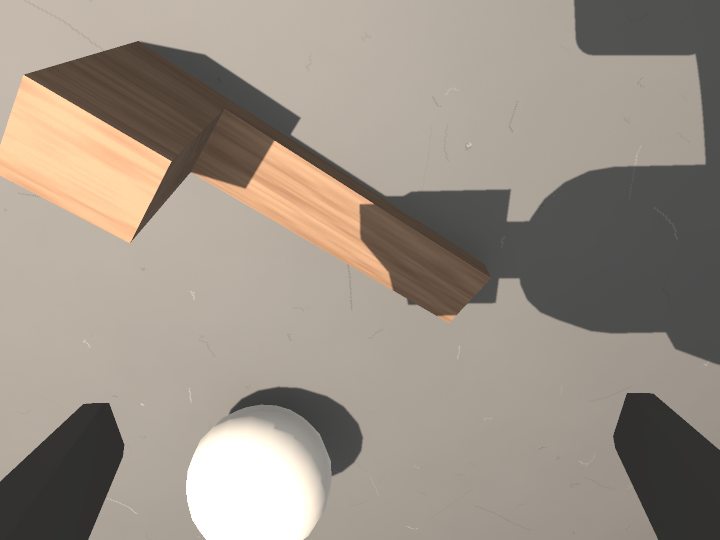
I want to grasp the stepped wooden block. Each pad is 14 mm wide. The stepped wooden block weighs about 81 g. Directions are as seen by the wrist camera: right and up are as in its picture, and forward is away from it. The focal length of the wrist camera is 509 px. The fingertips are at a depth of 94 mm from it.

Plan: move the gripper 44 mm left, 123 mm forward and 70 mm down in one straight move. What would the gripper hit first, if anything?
Nothing
